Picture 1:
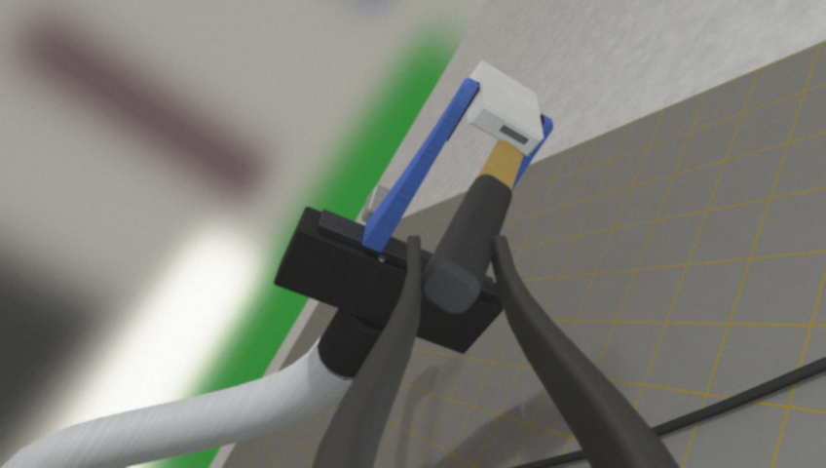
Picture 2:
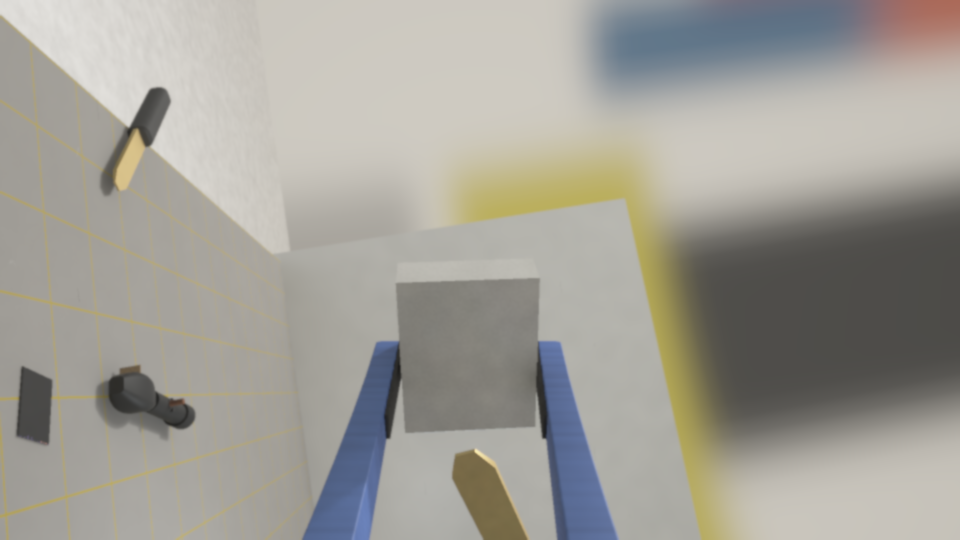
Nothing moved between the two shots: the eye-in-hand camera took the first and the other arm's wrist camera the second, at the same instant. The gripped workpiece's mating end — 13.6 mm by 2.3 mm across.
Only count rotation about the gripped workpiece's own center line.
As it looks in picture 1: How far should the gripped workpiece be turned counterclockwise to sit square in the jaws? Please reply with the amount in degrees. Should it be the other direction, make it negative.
29.2

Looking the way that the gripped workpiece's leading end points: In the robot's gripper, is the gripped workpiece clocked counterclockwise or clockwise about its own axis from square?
clockwise

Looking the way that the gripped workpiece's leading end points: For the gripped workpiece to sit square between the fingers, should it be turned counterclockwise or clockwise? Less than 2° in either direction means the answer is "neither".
counterclockwise

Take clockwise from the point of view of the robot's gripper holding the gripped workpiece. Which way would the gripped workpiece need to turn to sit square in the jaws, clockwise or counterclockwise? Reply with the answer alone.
counterclockwise
